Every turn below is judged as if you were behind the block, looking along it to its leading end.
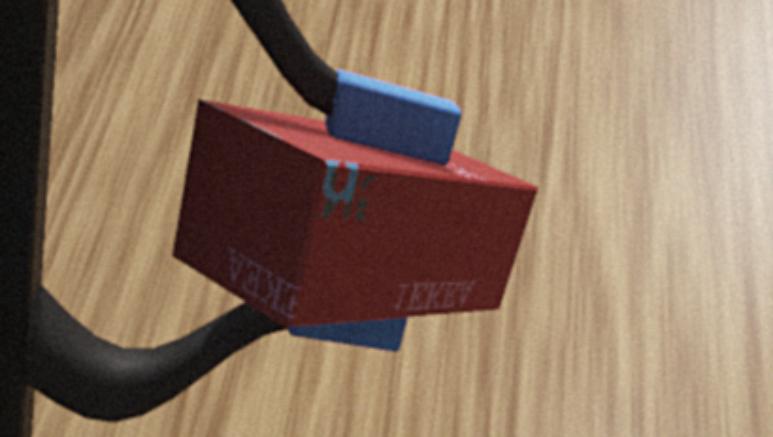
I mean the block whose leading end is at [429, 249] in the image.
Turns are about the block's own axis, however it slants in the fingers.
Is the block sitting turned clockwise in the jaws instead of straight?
no
